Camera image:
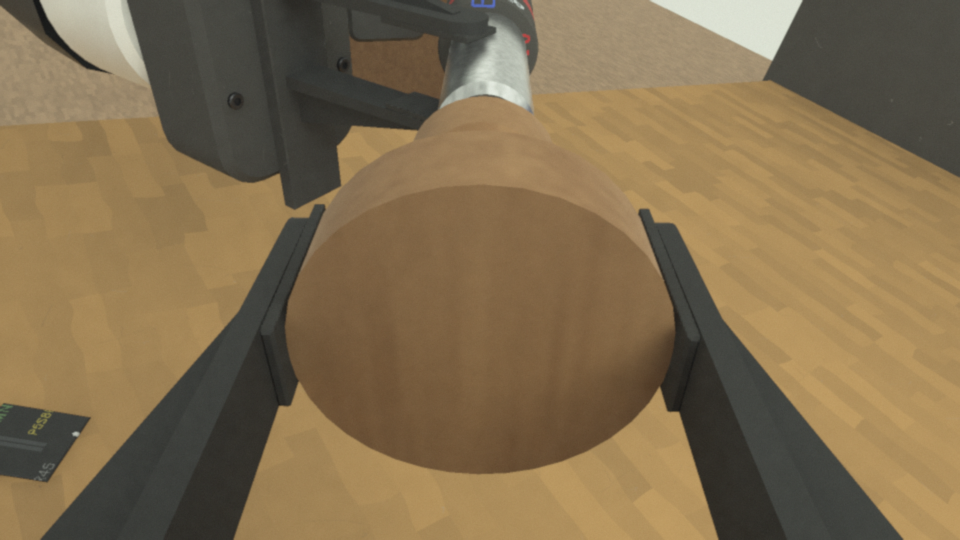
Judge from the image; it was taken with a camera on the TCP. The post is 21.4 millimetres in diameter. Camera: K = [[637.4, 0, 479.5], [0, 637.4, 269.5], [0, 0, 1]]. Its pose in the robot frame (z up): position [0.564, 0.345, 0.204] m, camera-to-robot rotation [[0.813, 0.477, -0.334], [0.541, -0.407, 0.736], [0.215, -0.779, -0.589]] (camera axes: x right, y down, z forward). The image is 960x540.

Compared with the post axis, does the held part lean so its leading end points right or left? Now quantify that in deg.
1° left

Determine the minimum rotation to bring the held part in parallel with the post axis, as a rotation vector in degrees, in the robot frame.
[0, 0, -1]

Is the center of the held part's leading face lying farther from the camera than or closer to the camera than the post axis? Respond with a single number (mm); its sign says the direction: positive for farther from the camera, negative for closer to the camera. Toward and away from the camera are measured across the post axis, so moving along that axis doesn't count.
-4

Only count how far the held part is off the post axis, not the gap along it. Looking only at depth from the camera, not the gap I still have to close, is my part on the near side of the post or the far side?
It's on the near side.

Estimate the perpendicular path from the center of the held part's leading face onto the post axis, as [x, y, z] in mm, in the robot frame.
[0.9, 0.5, -3.5]

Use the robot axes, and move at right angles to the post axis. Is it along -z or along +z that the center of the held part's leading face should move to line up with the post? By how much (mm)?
4 mm -z
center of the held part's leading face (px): [482, 166]
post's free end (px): [485, 134]
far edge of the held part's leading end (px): [480, 228]
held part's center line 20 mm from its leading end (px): [481, 226]
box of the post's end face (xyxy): [444, 94, 526, 171]
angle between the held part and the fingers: 0°
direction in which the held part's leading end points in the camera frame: [0.01, -0.59, 0.81]
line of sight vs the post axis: 24°
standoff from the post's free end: 22 mm
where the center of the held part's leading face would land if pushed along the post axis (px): [484, 117]
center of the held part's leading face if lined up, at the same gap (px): [483, 185]
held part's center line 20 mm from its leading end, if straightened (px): [480, 226]
